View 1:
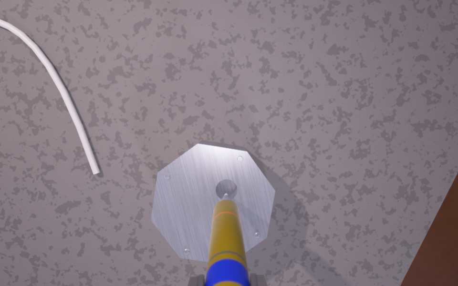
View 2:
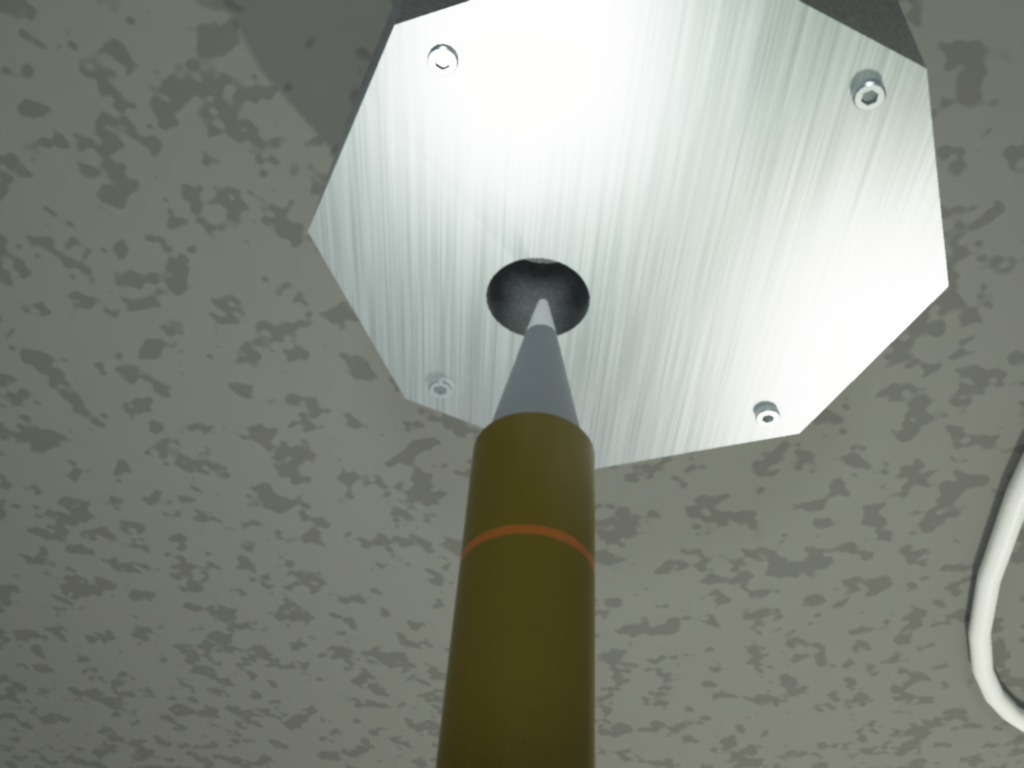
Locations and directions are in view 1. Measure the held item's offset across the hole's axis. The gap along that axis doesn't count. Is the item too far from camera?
Yes
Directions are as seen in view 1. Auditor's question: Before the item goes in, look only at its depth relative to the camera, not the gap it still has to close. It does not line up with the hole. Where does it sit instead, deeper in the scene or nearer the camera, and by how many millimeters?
Deeper in the scene, 2.5 mm
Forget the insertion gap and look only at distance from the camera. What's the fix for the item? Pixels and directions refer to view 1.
Move it toward the camera.
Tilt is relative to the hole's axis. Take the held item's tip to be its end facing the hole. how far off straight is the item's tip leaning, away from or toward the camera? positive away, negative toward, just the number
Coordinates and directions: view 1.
-2.7°
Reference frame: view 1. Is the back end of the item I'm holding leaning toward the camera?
No.
